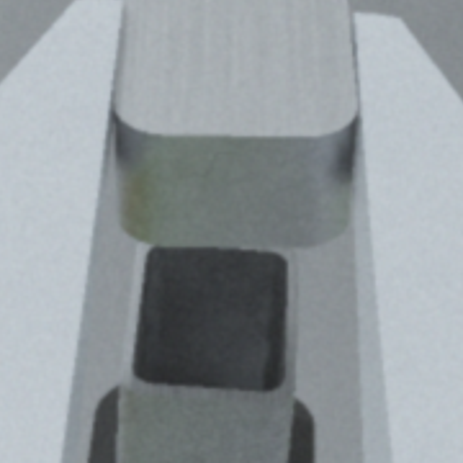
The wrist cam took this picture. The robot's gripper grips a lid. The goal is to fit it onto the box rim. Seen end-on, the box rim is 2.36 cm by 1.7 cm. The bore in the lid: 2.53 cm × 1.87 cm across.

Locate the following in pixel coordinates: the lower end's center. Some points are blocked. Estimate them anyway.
(232, 154)
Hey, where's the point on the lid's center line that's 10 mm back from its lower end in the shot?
(234, 69)
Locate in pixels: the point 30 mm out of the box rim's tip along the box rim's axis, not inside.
(231, 70)
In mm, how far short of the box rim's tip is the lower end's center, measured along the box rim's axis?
18.2 mm
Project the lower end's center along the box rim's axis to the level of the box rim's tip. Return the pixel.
(221, 295)
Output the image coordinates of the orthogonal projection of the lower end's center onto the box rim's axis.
(223, 172)
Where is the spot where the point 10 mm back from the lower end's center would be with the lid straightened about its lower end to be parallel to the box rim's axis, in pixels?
(239, 69)
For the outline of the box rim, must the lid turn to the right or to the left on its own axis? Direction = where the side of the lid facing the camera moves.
Left
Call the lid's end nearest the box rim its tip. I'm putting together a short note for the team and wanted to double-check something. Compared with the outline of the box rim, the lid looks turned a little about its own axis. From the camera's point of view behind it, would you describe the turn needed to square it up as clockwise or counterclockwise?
Clockwise
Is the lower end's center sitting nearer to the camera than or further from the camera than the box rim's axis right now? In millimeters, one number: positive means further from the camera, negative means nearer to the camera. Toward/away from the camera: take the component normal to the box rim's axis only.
2.9
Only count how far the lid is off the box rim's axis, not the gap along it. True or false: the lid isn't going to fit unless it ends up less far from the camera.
True
